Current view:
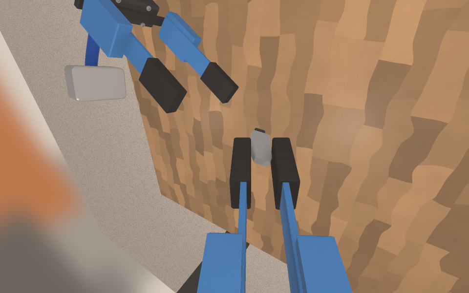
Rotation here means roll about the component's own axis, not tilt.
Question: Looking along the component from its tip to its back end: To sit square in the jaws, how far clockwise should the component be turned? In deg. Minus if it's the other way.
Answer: +20.3

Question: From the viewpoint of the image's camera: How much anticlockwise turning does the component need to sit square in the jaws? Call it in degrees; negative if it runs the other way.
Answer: +20.3

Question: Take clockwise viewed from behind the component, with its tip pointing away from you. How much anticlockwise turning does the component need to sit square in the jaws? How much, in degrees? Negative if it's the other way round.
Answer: +20.3
